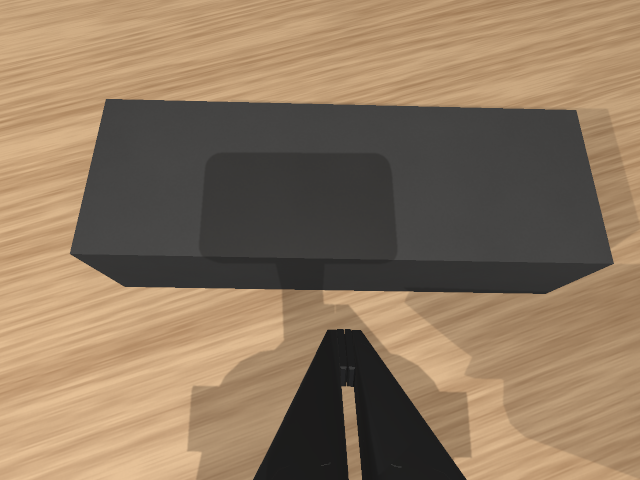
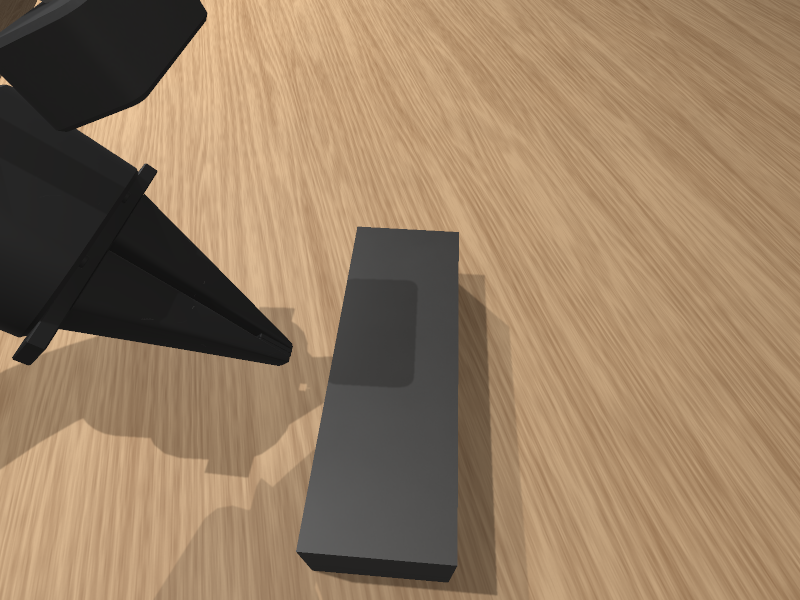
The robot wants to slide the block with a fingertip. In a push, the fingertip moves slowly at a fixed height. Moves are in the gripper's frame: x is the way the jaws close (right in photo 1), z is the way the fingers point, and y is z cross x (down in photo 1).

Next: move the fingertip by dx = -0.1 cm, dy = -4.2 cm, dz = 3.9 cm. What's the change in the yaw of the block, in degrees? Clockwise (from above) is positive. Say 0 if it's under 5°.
0

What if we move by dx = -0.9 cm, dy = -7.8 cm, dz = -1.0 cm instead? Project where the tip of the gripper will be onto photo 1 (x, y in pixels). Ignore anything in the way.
[323, 73]

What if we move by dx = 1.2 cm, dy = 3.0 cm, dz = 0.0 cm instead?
[374, 410]

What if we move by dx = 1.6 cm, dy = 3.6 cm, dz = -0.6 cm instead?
[384, 437]

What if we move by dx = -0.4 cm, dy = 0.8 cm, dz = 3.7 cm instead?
[327, 298]
